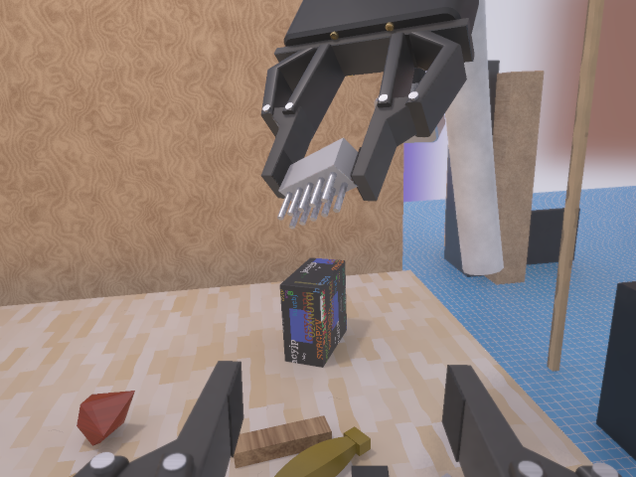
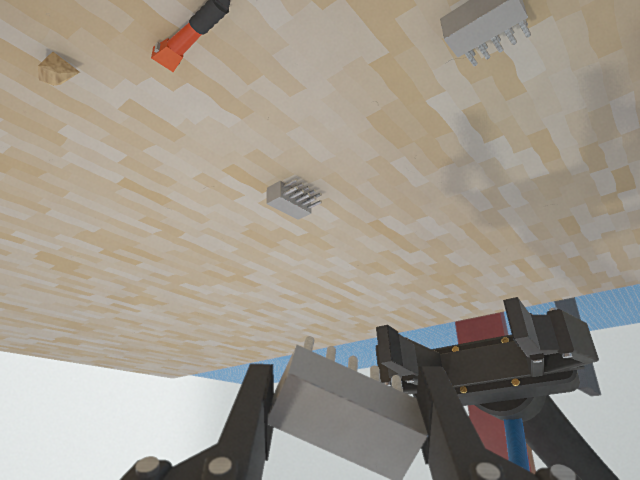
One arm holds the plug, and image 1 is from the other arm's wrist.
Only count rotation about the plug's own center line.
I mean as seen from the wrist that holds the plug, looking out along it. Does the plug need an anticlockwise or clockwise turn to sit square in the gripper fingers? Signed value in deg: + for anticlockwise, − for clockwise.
24

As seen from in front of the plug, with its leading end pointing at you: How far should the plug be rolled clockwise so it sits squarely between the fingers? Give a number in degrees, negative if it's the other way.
24

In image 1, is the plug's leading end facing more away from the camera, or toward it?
Toward
